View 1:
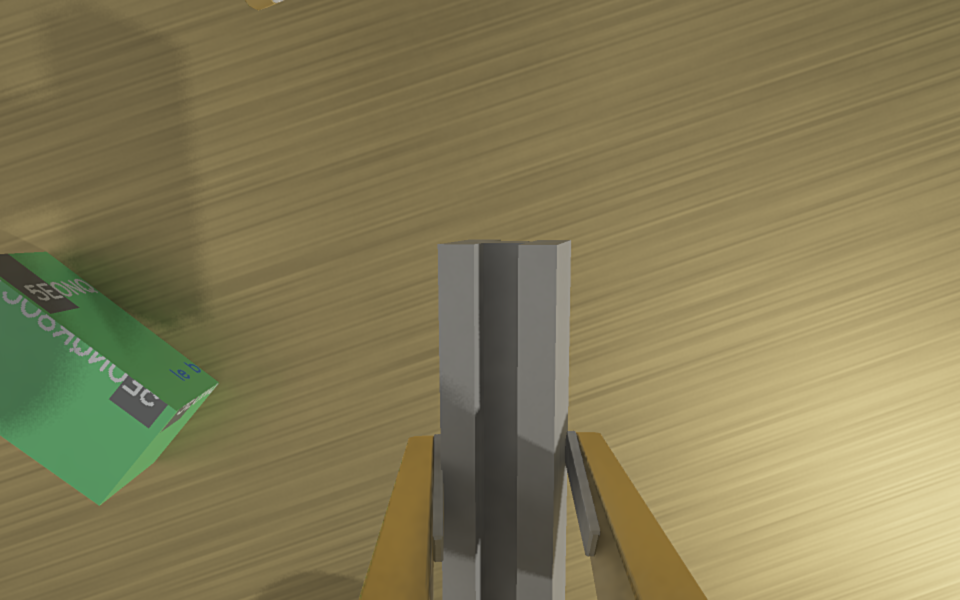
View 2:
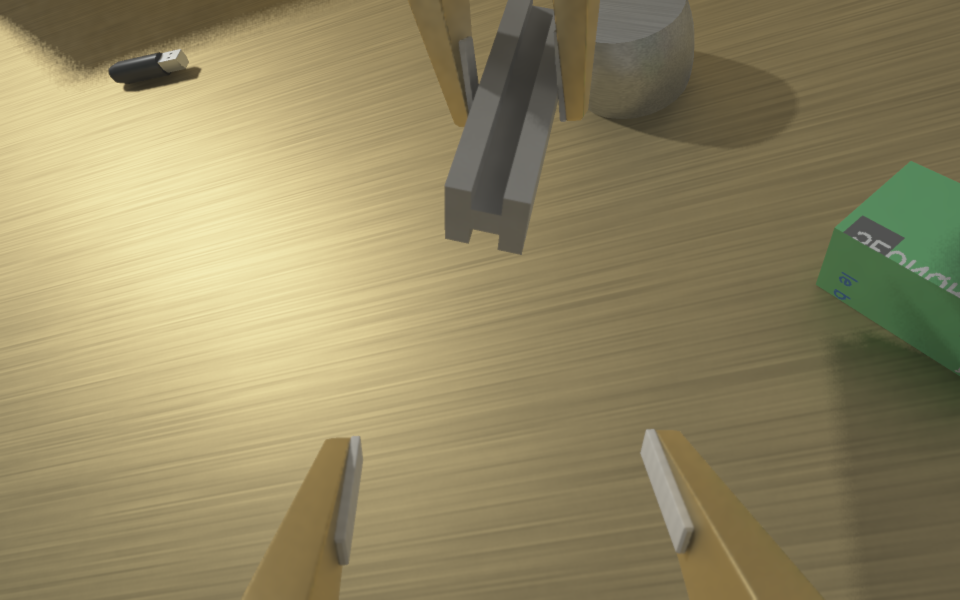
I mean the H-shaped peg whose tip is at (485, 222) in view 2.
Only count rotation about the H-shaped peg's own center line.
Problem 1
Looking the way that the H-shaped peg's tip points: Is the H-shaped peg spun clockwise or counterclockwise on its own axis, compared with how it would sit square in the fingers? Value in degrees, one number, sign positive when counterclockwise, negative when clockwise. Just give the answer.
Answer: +18
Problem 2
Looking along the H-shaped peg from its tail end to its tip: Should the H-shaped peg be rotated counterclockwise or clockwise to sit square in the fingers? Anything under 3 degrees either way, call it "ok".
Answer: clockwise
